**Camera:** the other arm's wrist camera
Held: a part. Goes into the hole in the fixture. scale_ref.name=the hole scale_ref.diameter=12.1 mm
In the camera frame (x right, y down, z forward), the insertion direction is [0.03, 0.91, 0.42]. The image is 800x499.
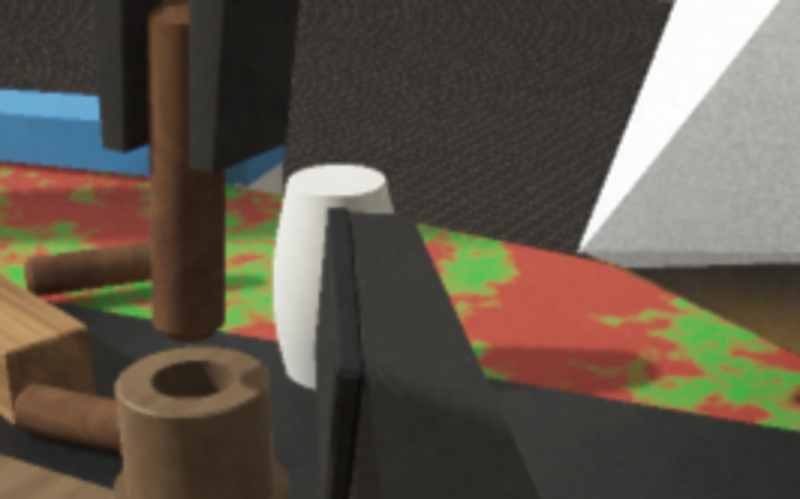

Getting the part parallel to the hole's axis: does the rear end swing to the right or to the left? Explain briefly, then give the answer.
Bottom at [189, 332]
30 mm back along its center line: [187, 125]
If it were straight, that would be at [174, 126]
The difference has a component of 12.9 px to the right
At about 7.58 px/mm, that's 12.9 / 7.58 = 1.7 mm
Its rear end leans asin(1.7 / 30) = 3° that way, so its bottom points to the left
So: Left
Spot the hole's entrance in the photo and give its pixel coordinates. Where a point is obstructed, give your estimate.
[192, 379]
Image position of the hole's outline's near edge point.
[193, 398]
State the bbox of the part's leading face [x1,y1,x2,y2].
[165, 323, 212, 342]
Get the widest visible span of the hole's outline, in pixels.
85 px
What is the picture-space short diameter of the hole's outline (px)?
38 px
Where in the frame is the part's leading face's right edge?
[212, 332]
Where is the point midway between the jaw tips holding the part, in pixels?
[194, 145]
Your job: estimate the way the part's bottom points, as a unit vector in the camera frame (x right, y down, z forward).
[-0.03, 0.91, 0.42]
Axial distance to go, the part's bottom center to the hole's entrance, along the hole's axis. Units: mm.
7.2 mm
